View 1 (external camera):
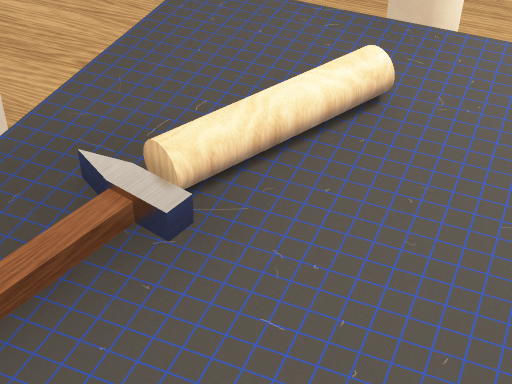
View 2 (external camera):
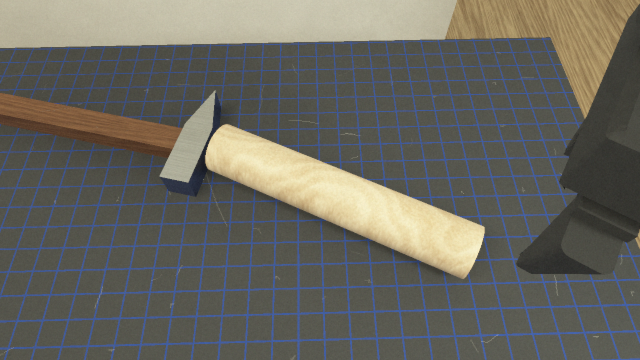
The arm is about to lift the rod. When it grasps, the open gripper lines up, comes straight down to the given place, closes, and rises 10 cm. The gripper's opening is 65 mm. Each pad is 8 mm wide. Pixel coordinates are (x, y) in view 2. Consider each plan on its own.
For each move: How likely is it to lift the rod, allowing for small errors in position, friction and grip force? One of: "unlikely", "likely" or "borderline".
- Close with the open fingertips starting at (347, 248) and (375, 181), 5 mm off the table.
likely
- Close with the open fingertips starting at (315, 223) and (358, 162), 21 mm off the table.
likely
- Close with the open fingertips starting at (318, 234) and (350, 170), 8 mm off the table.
likely
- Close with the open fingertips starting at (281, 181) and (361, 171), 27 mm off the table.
unlikely
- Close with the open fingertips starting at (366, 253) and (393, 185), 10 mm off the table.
likely
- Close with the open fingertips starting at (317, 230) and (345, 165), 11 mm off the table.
likely
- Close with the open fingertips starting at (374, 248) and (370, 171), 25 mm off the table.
borderline
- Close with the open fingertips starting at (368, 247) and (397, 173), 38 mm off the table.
unlikely
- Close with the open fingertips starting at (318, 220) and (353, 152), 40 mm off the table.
unlikely
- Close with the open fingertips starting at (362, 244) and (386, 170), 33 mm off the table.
unlikely
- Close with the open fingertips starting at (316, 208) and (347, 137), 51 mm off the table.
unlikely
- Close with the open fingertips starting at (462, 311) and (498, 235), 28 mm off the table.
unlikely
